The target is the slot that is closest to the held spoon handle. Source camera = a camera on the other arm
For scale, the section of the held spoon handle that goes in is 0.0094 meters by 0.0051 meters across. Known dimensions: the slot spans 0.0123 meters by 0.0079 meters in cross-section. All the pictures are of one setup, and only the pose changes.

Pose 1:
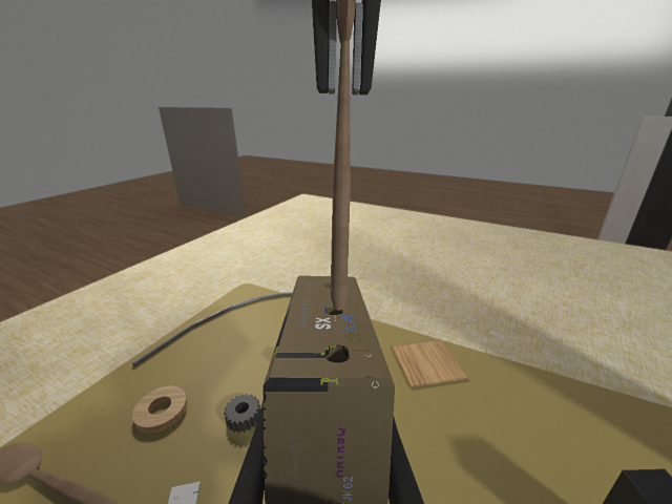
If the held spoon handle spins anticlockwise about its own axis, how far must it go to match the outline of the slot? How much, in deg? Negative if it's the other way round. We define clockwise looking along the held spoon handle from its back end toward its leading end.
0
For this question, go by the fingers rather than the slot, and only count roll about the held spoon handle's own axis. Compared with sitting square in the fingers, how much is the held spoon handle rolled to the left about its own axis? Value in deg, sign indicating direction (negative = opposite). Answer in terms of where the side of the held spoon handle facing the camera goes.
0
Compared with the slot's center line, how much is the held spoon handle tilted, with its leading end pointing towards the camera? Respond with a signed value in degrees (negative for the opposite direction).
0
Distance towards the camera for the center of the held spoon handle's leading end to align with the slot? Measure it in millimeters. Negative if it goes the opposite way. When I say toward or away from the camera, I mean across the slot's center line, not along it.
0
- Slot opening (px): [337, 353]
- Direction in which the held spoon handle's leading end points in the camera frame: [-0.02, 0.98, 0.18]

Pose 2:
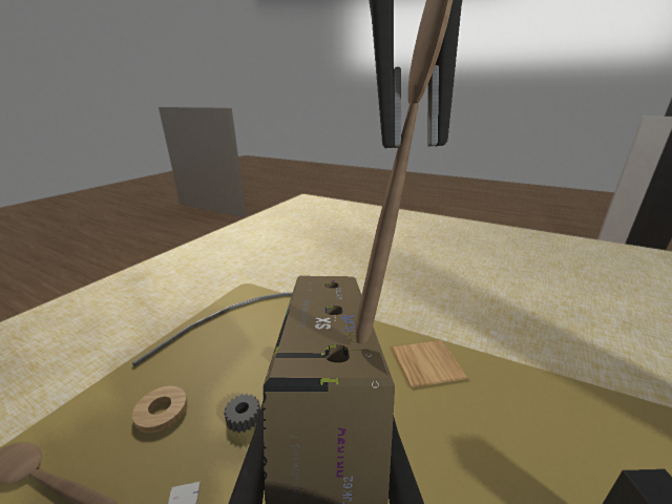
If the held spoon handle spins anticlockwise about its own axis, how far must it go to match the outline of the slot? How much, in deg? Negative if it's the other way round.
+1
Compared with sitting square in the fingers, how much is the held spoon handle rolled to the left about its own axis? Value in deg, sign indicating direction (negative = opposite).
-3
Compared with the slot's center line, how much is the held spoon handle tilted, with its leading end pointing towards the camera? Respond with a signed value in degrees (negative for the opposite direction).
+2
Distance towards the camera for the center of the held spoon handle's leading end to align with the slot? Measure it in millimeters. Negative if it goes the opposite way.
+4
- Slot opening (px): [337, 353]
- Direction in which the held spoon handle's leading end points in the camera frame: [-0.20, 0.97, 0.15]
